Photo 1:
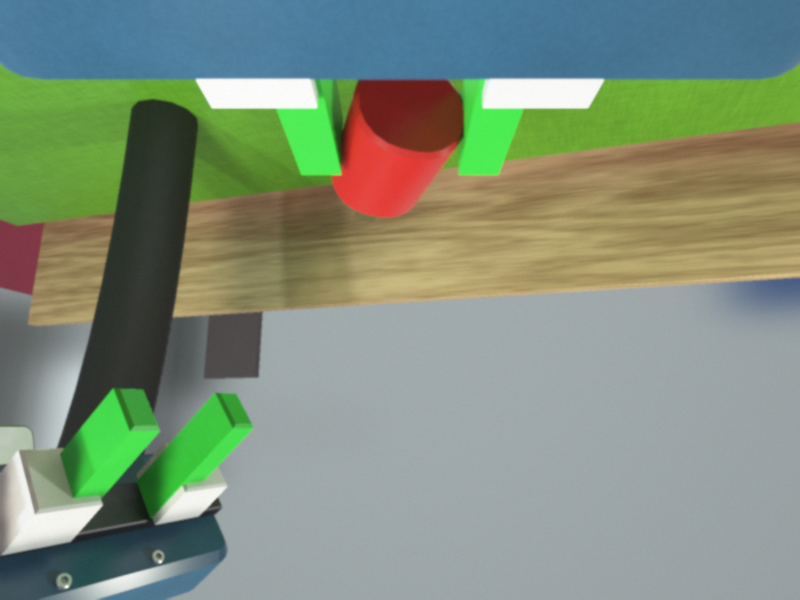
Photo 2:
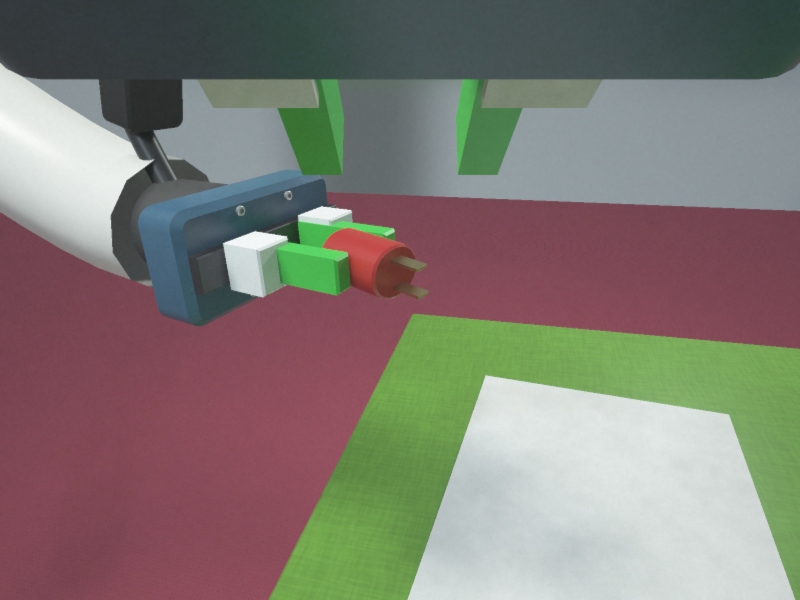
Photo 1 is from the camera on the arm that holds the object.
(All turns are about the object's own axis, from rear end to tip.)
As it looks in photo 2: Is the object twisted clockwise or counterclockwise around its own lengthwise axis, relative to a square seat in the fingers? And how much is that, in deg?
Counterclockwise, 5°
